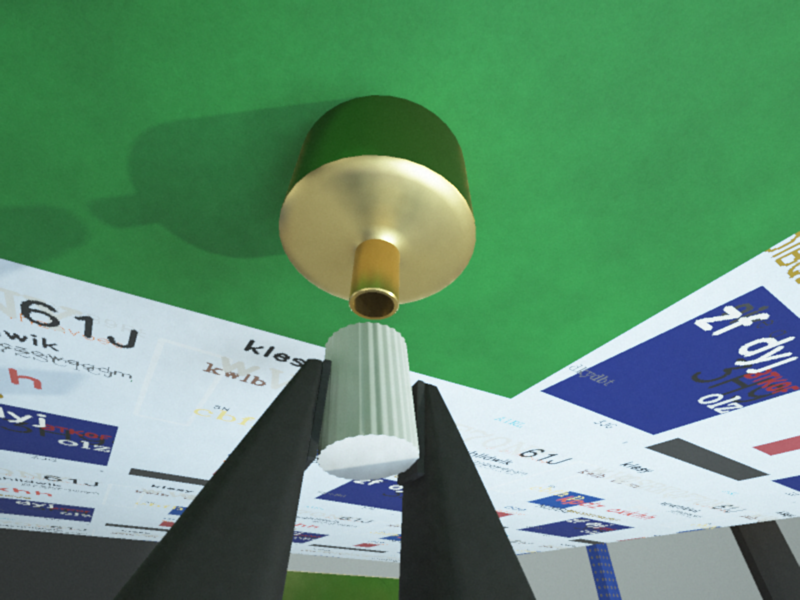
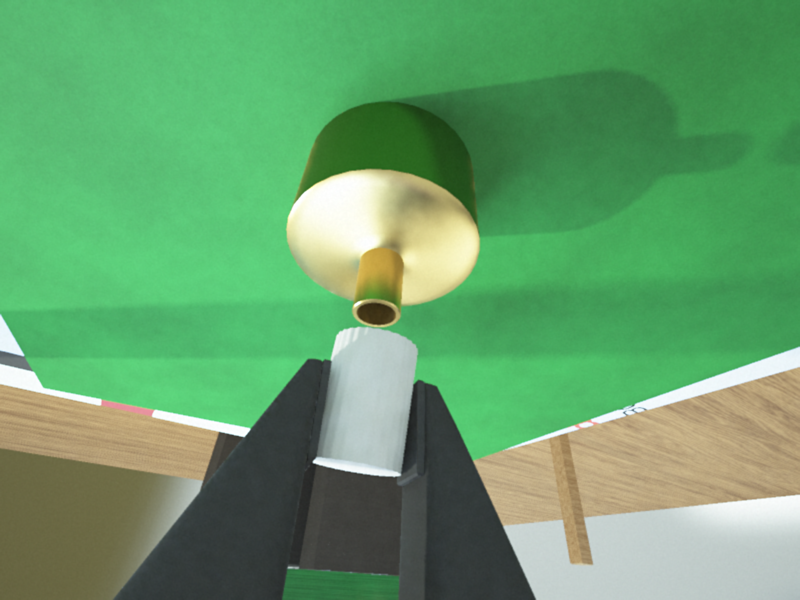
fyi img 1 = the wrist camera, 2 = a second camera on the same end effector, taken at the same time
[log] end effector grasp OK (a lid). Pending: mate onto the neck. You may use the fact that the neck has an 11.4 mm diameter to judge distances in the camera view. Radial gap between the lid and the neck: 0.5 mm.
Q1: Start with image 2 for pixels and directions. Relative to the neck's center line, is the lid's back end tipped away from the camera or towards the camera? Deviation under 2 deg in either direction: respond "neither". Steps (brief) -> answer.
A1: If it were straight, the lid would be seen about 60° from end-on
It's seen about 68° from end-on
Its back end leans 68 - 60 = 8° away from the camera, so its leading end points towards the camera
Answer: Away

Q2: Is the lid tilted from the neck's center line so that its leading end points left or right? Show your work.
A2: Leading end at (377, 345)
20 mm back along its center line: (358, 442)
If it were straight, that would be at (367, 440)
The difference has a component of 8.8 px left
At about 5.4 px/mm, that's 8.8 / 5.4 = 1.6 mm
Its back end leans asin(1.6 / 20) = 5° that way, so its leading end points right
Answer: Right

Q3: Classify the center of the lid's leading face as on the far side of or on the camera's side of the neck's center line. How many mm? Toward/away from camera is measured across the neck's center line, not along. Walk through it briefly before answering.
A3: Image 2: leading end at (377, 345), neck at (376, 314)
Image 1: leading end at (366, 349), neck at (373, 305)
Let g be the gap along the axis, d the offset away from image 2's camera, and s the offset to the right in image 2
s ≈ 0.9 mm
In image 2 it looks 6.6 mm out along the axis: 0.83 g + 0.56 d = 6.6
In image 1 it looks 9.7 mm out along the axis: 0.78 g - 0.62 d - 0.01 s = 9.7
Solving: g = 10.0 mm, d = -3.1 mm
Answer: Camera's side, 3.1 mm
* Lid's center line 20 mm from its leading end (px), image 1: (368, 436)
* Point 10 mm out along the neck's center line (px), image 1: (371, 342)
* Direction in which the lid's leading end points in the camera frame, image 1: [-0.09, -0.69, 0.72]
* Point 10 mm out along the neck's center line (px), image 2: (372, 351)
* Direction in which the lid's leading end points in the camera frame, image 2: [0.14, -0.86, 0.48]
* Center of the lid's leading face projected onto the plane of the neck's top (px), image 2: (381, 307)
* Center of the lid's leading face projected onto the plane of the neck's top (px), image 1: (369, 313)

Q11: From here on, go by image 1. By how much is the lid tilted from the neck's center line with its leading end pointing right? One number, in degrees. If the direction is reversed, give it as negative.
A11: -5

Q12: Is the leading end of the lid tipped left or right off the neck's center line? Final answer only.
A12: Left

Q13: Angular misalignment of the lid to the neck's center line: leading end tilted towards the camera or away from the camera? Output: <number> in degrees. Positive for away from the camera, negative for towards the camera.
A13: 7

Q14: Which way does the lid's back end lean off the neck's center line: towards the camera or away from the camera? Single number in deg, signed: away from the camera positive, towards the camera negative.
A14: -7
